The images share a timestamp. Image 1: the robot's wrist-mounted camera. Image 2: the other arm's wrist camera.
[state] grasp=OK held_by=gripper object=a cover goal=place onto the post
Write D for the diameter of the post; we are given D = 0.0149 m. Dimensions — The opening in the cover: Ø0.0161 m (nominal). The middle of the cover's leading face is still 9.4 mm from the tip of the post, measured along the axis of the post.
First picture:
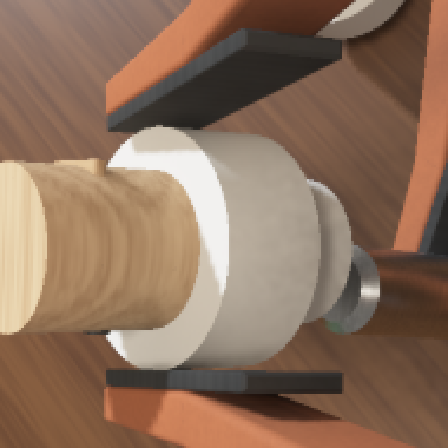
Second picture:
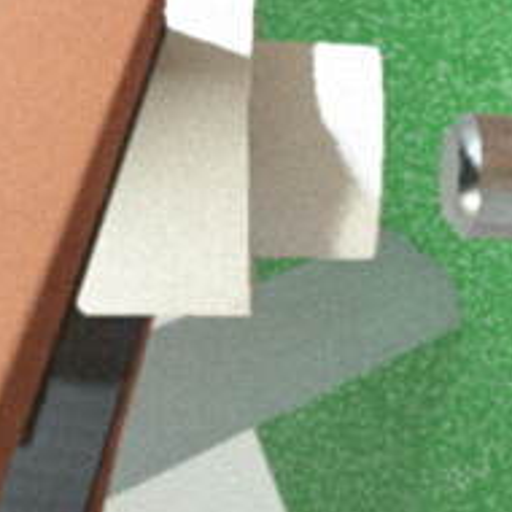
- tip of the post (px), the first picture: (335, 288)
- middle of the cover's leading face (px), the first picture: (299, 251)
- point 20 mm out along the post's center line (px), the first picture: (243, 281)
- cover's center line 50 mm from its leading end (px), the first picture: (22, 248)
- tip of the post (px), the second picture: (449, 174)
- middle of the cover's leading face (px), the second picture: (375, 155)
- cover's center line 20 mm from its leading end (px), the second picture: (181, 145)
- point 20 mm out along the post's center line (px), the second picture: (271, 164)
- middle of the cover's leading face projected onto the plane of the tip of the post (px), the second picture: (458, 160)
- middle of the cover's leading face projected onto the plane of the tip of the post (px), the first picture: (341, 256)
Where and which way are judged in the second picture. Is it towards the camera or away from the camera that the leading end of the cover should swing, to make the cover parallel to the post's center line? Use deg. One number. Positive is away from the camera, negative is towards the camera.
+4
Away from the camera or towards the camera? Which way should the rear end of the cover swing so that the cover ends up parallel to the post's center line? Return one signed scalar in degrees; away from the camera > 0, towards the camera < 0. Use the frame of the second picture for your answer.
-4
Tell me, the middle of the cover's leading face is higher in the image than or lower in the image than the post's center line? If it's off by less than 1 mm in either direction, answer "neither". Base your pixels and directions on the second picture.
higher
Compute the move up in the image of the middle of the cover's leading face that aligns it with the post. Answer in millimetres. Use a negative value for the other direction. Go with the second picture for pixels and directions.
-1.7
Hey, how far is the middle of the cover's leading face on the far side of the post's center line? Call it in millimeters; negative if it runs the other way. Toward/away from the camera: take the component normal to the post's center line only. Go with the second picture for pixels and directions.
-5.2
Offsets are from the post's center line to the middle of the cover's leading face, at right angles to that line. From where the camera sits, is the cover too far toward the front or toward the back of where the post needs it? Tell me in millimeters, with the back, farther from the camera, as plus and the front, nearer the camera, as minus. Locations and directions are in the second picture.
-5.2 mm
